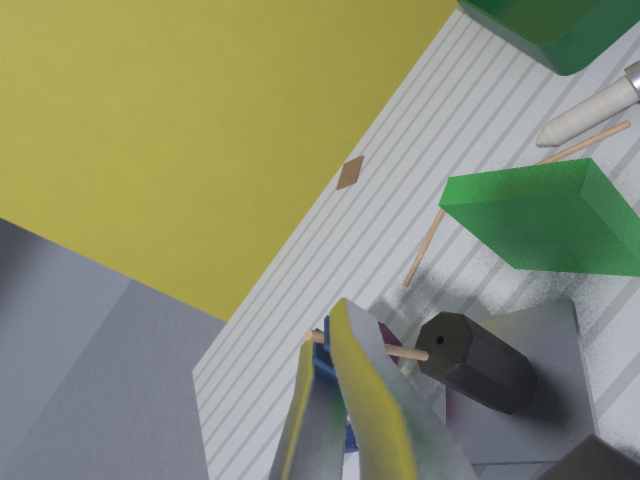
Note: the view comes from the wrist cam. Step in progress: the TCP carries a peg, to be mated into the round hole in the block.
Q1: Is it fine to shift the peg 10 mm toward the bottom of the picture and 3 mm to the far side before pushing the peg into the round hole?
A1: No. That move goes the wrong way. Tilt the peg's back end 11 degrees toward the top of the picture and 8 degrees to the far side, pivoting on its leading end. Move the peg 10 mm toward the top of the picture and 3 mm to the far side. Then push it straight in.
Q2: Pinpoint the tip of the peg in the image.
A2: (424, 355)
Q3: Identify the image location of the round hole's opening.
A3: (440, 340)
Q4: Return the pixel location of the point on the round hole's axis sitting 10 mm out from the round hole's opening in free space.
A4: (426, 331)
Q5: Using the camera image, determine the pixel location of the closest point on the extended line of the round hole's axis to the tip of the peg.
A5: (430, 334)
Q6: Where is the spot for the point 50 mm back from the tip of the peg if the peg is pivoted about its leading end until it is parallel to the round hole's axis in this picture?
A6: (344, 310)
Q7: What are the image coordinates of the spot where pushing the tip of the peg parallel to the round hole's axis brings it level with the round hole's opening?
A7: (434, 361)
